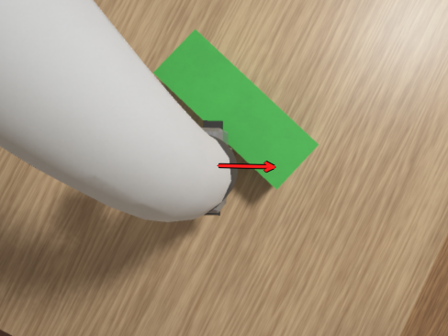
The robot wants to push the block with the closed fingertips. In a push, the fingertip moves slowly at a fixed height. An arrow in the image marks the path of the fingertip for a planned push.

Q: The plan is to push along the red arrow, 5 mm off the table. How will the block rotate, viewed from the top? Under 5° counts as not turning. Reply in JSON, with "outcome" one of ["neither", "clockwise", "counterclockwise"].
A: {"outcome": "counterclockwise"}

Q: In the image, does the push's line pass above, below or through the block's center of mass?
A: Below it

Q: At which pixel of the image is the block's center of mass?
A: (237, 111)

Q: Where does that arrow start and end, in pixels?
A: From (219, 165) to (273, 166)
